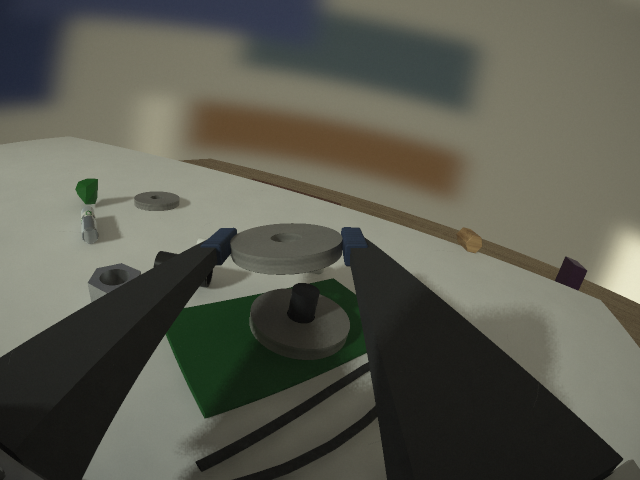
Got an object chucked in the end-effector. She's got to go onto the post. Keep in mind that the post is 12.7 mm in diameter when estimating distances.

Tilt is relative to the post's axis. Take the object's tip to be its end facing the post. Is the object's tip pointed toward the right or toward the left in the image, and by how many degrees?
Toward the right, 12°
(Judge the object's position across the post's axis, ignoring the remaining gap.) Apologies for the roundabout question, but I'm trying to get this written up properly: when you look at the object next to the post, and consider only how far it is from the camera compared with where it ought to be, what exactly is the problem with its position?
It's too far from the camera
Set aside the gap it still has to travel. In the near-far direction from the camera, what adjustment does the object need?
Move it nearer the camera.
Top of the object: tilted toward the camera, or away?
Away
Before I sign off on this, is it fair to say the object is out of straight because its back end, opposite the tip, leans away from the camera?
Yes
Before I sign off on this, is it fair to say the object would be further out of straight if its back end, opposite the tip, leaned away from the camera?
Yes
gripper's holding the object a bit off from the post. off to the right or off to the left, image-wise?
to the left
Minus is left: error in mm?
-11.6 mm
